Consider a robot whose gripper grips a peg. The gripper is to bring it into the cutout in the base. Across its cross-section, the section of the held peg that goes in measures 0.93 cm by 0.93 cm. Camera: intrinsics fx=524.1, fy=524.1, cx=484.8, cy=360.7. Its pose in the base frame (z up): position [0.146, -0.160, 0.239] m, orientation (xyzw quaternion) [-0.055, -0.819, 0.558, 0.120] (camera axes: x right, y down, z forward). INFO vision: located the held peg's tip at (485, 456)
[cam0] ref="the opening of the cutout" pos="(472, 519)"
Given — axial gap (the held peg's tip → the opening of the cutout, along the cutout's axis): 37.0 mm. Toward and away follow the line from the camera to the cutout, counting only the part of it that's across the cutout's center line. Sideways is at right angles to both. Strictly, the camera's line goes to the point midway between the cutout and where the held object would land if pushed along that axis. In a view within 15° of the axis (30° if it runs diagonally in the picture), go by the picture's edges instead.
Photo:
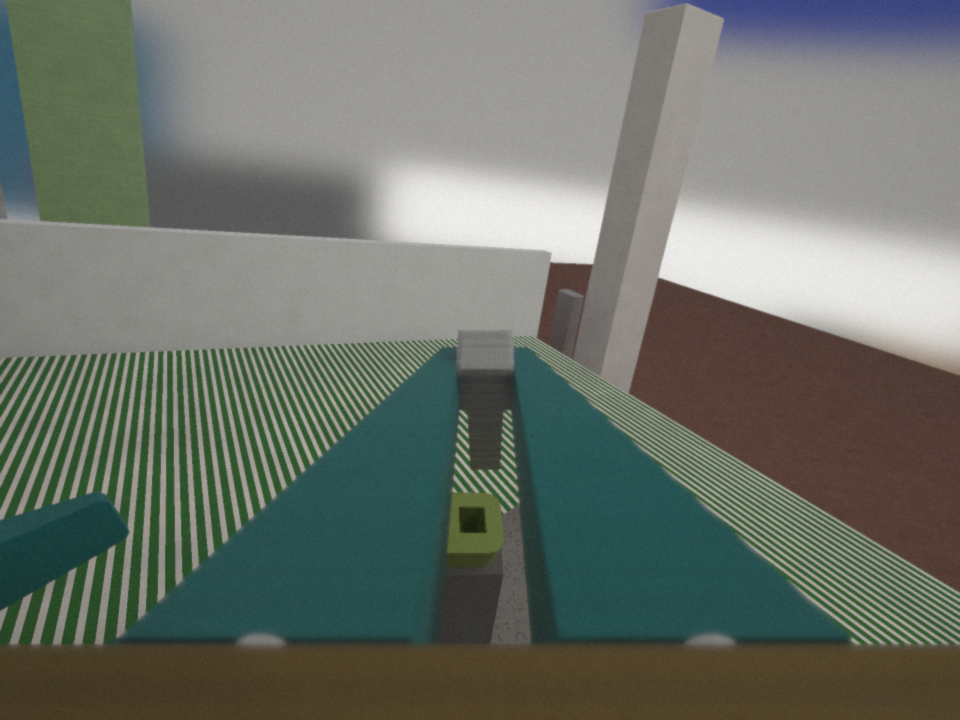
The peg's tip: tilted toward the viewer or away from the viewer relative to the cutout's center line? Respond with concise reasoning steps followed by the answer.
Tip at (485, 456)
50 mm back along its center line: (485, 365)
If it were straight, that would be at (525, 357)
The difference has a component of 20.3 px toward the viewer
At about 3.12 px/mm, that's 20.3 / 3.12 = 6.5 mm
Its rear end leans asin(6.5 / 50) = 7° that way, so its tip points away from the viewer
Answer: Away

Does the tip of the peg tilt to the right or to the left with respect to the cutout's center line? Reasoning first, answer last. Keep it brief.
Tip at (485, 456)
50 mm back along its center line: (485, 365)
If it were straight, that would be at (525, 357)
The difference has a component of 33.4 px to the left
At about 4.15 px/mm, that's 33.4 / 4.15 = 8.0 mm
Its rear end leans asin(8.0 / 50) = 9° that way, so its tip points to the right
Answer: Right

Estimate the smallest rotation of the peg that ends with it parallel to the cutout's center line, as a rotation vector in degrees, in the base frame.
[2, -10, 6]

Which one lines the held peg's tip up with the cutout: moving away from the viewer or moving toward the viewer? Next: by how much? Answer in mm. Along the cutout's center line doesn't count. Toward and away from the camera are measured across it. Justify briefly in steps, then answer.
Tip at (485, 456), cutout at (472, 519)
Gap along the axis ≈ 37.0 mm
Pushed straight in, it lands at (465, 505)
Its miss has a component of 10.4 px away from the viewer
Scale that way ≈ 2.57 px/mm
Offset = 10.4 / 2.57 = 4.0 mm
Answer: 4.0 mm toward

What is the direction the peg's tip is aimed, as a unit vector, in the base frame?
[-0.24, -0.51, -0.82]

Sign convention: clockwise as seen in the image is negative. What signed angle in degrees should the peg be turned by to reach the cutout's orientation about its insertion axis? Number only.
4

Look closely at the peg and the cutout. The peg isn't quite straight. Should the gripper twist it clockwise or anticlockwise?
anticlockwise

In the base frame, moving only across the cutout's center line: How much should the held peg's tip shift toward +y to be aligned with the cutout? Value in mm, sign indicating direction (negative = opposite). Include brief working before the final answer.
Move to the right ≈ 4.4 mm, along [-0.88, 0.43, -0.21]
Move away from the viewer ≈ -4.0 mm, along [-0.48, -0.76, 0.45]
y: 4.4 × 0.43 + -4.0 × -0.76 = 4.9 mm
Answer: 4.9

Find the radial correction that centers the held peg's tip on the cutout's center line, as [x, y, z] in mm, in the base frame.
[-1.9, 4.9, -2.7]

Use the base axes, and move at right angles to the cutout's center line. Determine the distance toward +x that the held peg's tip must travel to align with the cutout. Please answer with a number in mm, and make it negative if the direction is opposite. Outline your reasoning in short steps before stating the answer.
Move to the right ≈ 4.4 mm, along [-0.88, 0.43, -0.21]
Move away from the viewer ≈ -4.0 mm, along [-0.48, -0.76, 0.45]
x: 4.4 × -0.88 + -4.0 × -0.48 = -2.0 mm
Answer: -2.0

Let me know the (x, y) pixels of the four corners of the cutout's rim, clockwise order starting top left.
(458, 506), (484, 507), (486, 532), (459, 532)

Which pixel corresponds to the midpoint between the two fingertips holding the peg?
(485, 371)

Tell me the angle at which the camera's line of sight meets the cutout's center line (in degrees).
25

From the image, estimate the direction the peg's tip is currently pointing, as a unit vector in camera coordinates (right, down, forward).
[0.00, 0.58, 0.81]

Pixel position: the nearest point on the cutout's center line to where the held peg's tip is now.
(493, 472)
